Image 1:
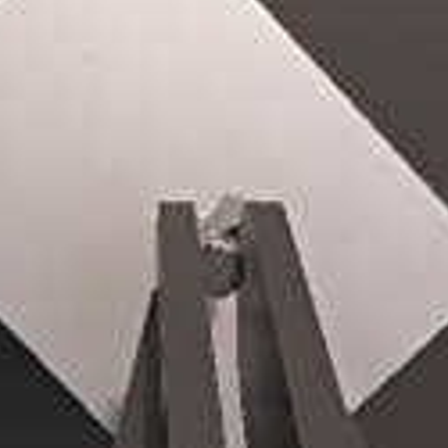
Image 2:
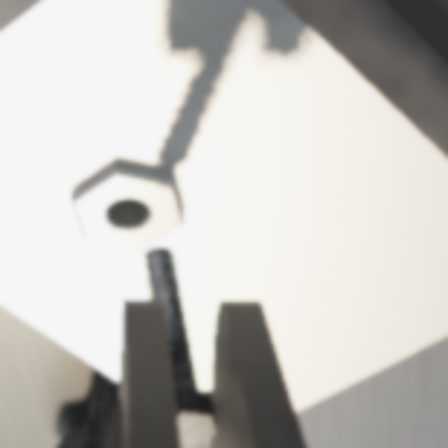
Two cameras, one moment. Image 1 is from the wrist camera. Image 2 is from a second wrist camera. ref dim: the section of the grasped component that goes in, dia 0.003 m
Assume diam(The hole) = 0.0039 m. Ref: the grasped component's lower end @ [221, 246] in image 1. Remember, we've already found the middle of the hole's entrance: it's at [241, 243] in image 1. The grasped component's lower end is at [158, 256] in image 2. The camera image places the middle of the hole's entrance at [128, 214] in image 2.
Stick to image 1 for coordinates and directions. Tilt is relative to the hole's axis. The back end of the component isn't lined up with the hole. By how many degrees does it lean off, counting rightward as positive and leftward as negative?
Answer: -5°

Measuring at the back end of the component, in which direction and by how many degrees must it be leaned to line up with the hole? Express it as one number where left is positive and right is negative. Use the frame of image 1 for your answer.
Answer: -5°

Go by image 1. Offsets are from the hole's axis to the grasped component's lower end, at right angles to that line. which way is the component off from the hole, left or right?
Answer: left

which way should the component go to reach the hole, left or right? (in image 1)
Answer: right

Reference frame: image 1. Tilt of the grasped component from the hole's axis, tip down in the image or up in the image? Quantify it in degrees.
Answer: up, 3°

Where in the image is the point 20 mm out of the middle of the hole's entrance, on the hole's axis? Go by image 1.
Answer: [261, 254]

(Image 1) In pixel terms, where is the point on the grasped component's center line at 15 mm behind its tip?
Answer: [218, 264]

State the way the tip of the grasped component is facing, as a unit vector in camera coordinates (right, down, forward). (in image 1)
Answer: [0.07, -0.16, 0.98]

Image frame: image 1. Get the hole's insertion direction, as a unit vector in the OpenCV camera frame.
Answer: [-0.02, -0.10, 0.99]

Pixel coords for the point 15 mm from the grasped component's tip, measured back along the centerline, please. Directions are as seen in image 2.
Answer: [180, 386]

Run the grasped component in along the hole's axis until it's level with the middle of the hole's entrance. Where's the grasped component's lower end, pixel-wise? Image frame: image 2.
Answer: [156, 214]

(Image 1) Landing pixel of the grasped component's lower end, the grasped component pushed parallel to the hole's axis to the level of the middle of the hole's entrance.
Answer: [217, 243]

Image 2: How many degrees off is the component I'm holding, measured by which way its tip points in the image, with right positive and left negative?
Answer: -5°

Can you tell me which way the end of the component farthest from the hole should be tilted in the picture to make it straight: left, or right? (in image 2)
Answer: Left

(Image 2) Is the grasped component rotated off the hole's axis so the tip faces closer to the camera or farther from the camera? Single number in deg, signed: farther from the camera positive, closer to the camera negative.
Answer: 3

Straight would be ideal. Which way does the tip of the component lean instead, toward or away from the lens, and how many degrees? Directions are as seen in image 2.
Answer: Away from the lens, 3°
